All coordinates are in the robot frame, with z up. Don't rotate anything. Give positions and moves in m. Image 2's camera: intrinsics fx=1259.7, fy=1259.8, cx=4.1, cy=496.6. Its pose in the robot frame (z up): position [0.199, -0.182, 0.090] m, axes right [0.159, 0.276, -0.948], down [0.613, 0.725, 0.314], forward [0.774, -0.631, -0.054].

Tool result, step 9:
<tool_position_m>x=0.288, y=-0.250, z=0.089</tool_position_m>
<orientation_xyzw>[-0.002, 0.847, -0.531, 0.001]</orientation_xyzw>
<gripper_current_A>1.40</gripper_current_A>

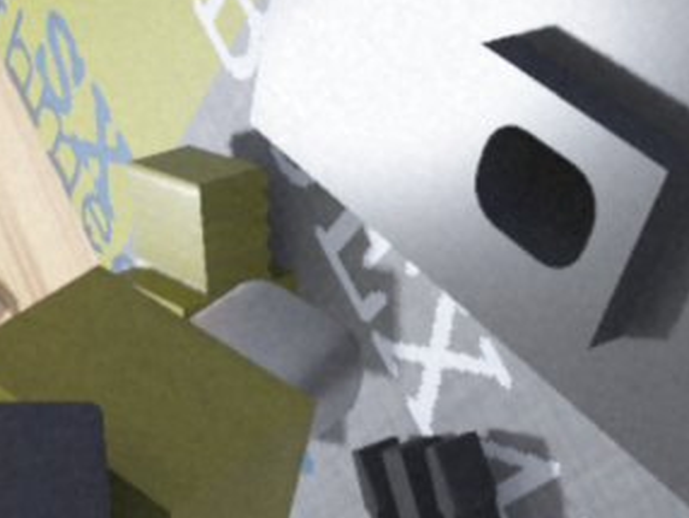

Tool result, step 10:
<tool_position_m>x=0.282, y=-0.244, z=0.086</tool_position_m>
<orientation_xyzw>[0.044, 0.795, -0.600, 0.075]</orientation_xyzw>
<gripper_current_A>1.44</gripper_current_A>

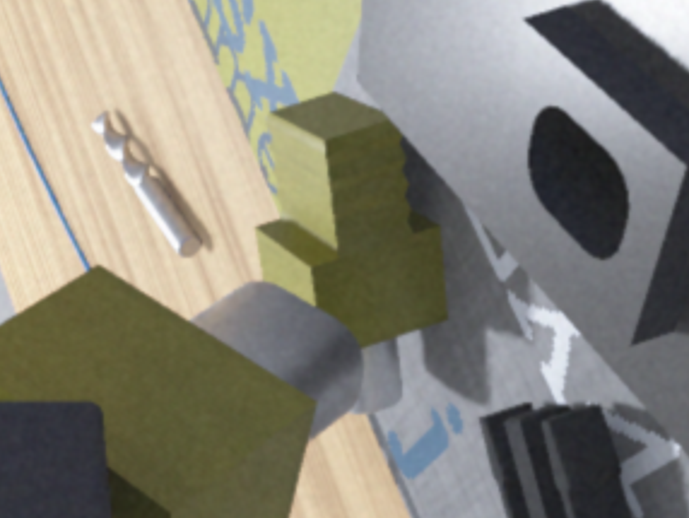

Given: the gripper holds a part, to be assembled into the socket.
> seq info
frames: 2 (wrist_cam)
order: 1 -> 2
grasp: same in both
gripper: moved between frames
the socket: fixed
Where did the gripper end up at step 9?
x=0.288, y=-0.250, z=0.089

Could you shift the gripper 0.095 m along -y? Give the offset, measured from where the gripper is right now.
x=0.000, y=-0.095, z=0.000

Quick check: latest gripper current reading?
1.44 A
